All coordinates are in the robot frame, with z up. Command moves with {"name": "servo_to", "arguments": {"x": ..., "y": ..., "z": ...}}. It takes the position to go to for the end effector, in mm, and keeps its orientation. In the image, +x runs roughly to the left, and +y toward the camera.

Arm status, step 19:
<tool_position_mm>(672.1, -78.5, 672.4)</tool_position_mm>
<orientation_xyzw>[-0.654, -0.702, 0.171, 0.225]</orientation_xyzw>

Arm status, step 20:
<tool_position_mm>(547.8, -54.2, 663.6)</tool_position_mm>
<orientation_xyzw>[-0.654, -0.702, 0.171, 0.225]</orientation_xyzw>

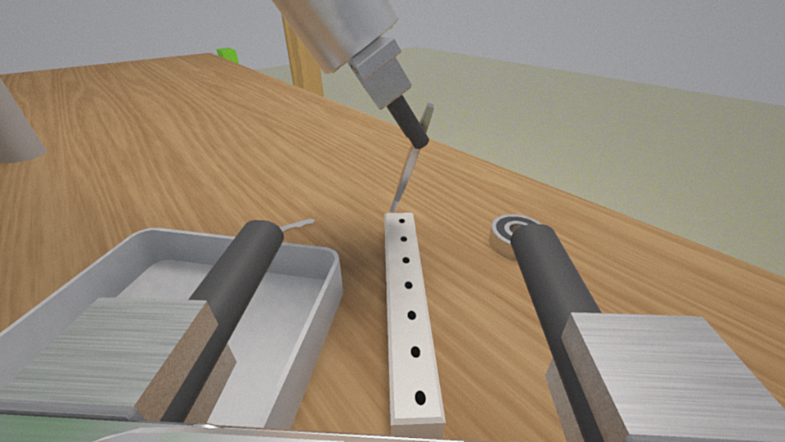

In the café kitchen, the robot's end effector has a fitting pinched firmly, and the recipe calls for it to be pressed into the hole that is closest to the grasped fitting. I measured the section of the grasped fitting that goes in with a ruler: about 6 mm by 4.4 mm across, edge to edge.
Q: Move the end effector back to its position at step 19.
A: {"name": "servo_to", "arguments": {"x": 672.1, "y": -78.5, "z": 672.4}}
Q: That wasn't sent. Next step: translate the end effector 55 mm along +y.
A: {"name": "servo_to", "arguments": {"x": 547.8, "y": 0.8, "z": 663.6}}
